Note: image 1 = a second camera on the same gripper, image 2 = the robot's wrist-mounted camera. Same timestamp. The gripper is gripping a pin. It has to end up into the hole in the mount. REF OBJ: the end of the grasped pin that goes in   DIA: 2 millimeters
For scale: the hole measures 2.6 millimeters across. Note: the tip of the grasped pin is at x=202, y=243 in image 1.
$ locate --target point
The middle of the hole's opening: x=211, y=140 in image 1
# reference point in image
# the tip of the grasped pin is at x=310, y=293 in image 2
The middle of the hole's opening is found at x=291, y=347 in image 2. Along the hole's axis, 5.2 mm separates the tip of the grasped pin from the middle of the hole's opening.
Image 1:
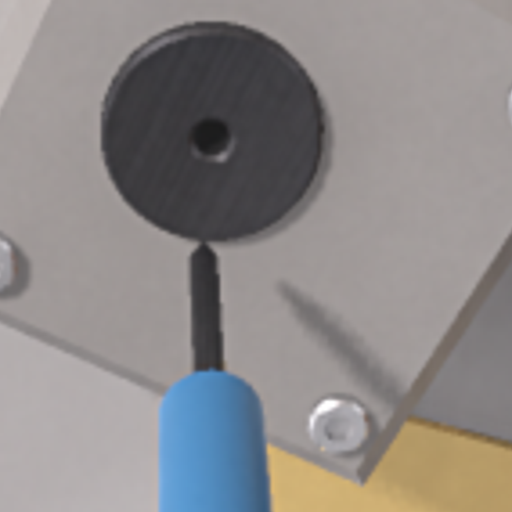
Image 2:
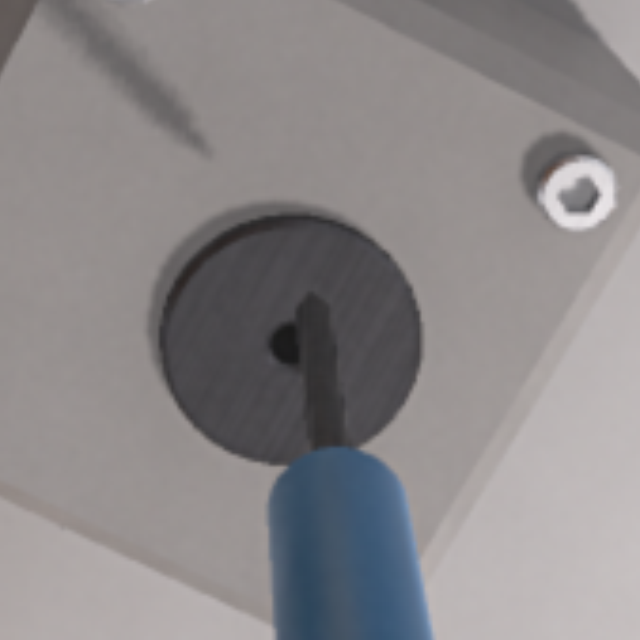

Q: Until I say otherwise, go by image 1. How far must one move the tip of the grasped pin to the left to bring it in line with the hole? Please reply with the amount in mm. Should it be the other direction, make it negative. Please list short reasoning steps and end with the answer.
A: Tip at x=202, y=243, hole at x=211, y=140
Gap along the axis ≈ 5.2 mm
Pushed straight in, it lands at x=203, y=211
Its miss has a component of 7.1 px to the left
Scale that way ≈ 14.0 px/mm
Offset = 7.1 / 14.0 = 0.5 mm
Final answer: -0.5
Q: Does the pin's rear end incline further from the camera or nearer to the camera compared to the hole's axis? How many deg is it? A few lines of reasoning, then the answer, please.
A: Tip at x=202, y=243
30 mm back along its center line: x=212, y=454
If it were straight, that would be at x=197, y=468
The difference has a component of 13.9 px nearer to the camera
At about 14.74 px/mm, that's 13.9 / 14.74 = 0.9 mm
Its rear end leans asin(0.9 / 30) = 2° that way, so its tip points further from the camera
Final answer: nearer, 2°
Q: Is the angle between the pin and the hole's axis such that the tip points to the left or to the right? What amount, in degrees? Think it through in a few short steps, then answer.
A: Tip at x=202, y=243
30 mm back along its center line: x=212, y=454
If it were straight, that would be at x=197, y=468
The difference has a component of 14.7 px to the right
At about 17.11 px/mm, that's 14.7 / 17.11 = 0.9 mm
Its rear end leans asin(0.9 / 30) = 2° that way, so its tip points to the left
Final answer: left, 2°
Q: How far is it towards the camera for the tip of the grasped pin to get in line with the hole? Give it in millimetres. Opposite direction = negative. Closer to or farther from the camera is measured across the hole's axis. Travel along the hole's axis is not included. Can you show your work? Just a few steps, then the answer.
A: Image 1: tip at x=202, y=243, hole at x=211, y=140
Image 2: tip at x=310, y=293, hole at x=291, y=347
Let g be the gap along the axis, d the offset away from image 1's camera, and s the offset to the right in image 1
s ≈ -0.5 mm
In image 1 it looks 7.0 mm out along the axis: 0.38 g + 0.92 d = 7.0
In image 2 it looks -2.8 mm out along the axis: 0.38 g - 0.9 d - 0.19 s = -2.8
Solving: g = 5.3 mm, d = 5.4 mm
Final answer: +5.4
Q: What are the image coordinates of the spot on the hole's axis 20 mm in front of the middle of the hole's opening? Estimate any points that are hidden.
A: x=209, y=267
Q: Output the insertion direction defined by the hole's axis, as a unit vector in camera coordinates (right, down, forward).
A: [0.00, -0.63, 0.78]
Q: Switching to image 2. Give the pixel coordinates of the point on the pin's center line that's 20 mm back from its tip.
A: x=330, y=454
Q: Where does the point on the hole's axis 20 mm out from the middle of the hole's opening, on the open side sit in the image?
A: x=319, y=497
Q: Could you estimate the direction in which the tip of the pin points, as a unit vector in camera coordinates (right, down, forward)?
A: [0.03, -0.25, 0.97]
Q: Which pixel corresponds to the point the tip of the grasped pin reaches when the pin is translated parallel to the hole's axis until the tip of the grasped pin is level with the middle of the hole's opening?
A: x=304, y=262
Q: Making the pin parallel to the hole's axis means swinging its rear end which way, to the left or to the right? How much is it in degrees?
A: right, 2°
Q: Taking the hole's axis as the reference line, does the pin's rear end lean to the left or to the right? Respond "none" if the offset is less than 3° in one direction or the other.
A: none
